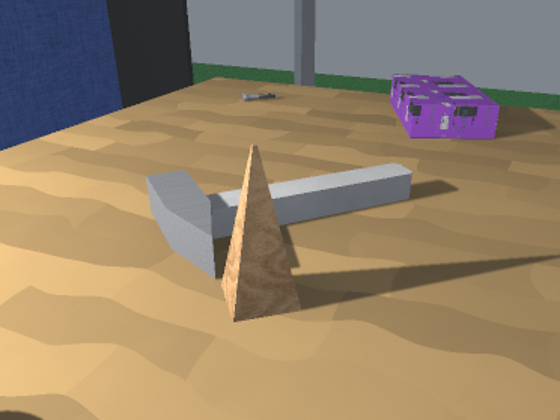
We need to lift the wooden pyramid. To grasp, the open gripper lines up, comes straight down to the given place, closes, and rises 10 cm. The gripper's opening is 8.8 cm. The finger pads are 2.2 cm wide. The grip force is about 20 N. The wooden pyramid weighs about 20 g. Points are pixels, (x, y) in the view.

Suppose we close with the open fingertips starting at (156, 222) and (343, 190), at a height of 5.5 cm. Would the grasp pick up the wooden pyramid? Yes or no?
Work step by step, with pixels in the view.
Way in: clear.
The fingers overlap it by 2.5 cm from their tips.
Width at the pads: 1.2 cm
Once gripped, the pads press on it about 15° from head-on.
Weight: about 20 g
Center of mass: (258, 261), 0.2 cm horizontally from the middle of where it's gripped
The pads can hold that.
Answer: Yes
